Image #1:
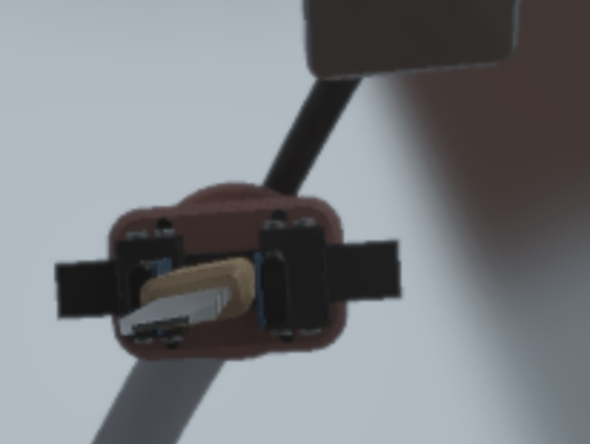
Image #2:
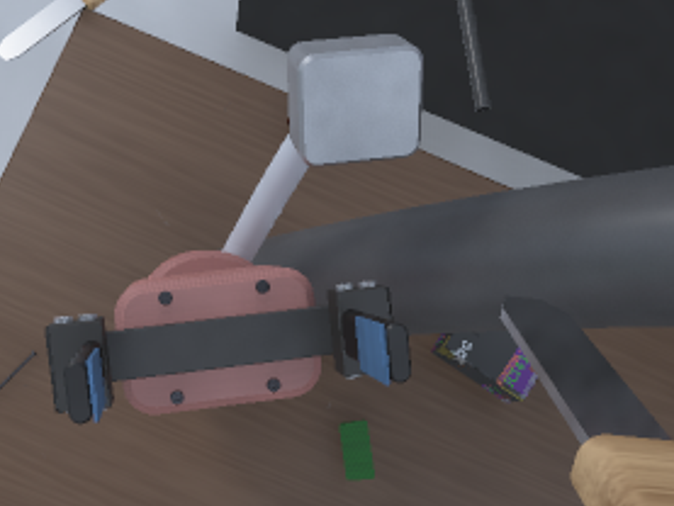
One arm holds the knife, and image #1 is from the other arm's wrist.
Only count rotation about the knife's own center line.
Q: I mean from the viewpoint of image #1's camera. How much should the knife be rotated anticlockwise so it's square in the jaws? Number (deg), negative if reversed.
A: -7
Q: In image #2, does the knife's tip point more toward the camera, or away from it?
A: Away
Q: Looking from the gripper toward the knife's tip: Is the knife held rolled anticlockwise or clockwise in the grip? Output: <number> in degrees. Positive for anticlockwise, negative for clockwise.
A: -7
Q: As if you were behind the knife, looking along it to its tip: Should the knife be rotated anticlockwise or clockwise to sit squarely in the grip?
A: Anticlockwise
